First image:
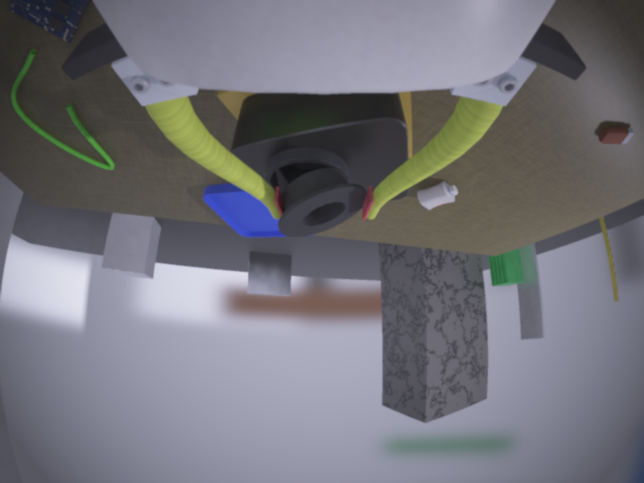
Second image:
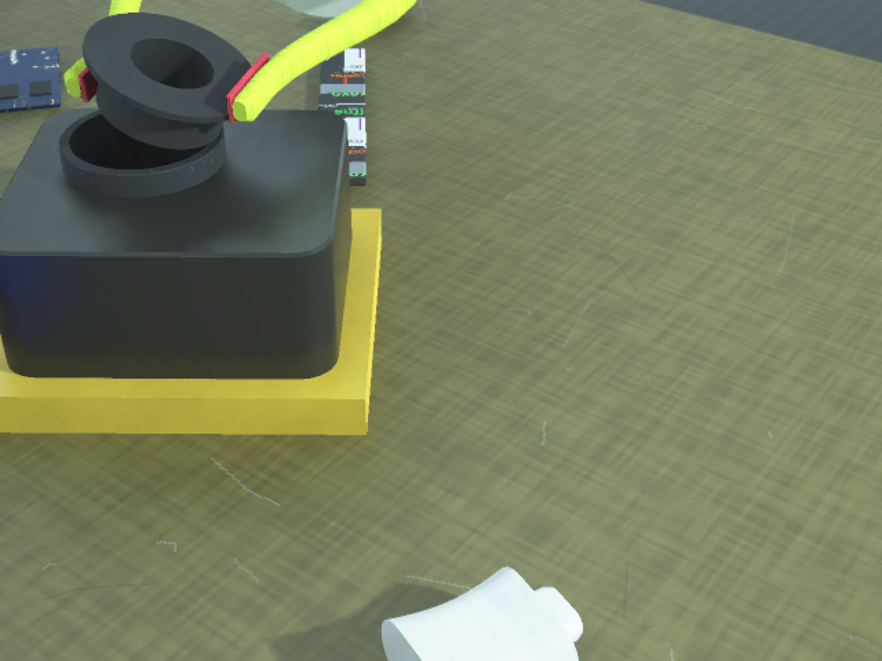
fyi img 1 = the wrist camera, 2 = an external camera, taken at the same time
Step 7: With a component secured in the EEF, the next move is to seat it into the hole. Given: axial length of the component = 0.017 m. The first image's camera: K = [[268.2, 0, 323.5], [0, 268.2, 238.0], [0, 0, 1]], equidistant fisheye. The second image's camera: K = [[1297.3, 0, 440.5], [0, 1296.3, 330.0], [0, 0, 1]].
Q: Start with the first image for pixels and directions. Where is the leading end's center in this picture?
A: (313, 189)
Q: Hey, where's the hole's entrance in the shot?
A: (306, 182)
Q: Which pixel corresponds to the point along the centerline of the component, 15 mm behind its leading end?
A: (323, 211)
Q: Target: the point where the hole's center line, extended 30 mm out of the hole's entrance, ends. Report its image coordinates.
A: (305, 229)
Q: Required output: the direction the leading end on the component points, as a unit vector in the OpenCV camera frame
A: [-0.37, -0.88, 0.29]
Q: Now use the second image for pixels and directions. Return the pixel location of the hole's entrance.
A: (141, 135)
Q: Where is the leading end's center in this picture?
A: (159, 109)
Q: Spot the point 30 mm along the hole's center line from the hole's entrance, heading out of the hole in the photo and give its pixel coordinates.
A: (128, 43)
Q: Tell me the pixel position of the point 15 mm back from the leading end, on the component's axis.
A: (171, 68)
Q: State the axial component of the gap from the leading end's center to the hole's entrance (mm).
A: 7.3 mm
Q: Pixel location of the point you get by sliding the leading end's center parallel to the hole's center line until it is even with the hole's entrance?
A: (162, 130)
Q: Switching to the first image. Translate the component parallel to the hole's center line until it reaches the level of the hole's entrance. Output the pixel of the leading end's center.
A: (313, 178)
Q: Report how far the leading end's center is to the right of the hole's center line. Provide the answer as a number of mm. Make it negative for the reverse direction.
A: +4.2
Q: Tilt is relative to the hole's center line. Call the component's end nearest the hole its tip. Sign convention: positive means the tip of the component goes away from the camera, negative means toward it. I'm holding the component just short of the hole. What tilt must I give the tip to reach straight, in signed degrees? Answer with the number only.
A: -2
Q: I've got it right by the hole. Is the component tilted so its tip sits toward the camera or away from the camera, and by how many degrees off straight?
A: Tip away from the camera, 2°
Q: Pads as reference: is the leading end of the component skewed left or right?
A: Left
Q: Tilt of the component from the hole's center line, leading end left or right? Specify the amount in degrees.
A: Left, 22 degrees
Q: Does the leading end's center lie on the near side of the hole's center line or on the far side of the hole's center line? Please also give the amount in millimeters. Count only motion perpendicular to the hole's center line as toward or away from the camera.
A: Near side, 5.2 mm
